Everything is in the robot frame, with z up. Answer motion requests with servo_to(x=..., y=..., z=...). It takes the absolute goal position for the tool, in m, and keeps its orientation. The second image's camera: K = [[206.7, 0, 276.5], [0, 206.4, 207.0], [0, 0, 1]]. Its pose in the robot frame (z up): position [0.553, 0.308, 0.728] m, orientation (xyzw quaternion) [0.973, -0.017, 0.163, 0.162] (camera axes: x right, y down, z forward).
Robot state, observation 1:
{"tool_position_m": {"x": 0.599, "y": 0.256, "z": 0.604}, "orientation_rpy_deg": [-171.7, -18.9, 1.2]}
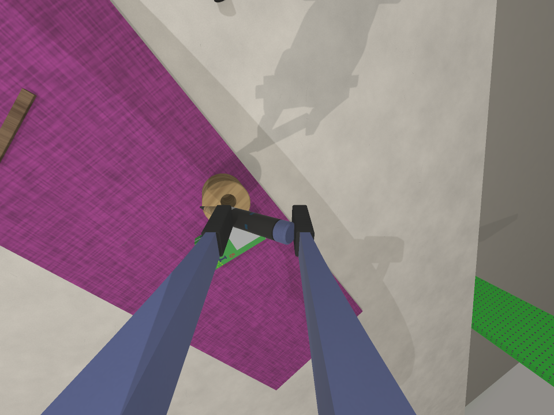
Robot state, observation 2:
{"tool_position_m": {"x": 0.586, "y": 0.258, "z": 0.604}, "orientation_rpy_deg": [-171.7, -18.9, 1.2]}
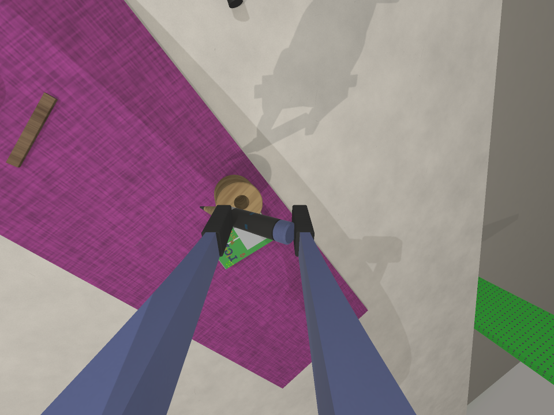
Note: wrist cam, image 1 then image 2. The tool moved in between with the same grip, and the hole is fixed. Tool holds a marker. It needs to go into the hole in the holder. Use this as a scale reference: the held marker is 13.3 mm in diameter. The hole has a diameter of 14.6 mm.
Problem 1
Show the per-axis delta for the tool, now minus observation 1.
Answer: {"x": -0.013, "y": 0.002, "z": 0.000}
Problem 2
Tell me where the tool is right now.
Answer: {"x": 0.586, "y": 0.258, "z": 0.604}
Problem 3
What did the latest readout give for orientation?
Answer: [-171.7, -18.9, 1.2]
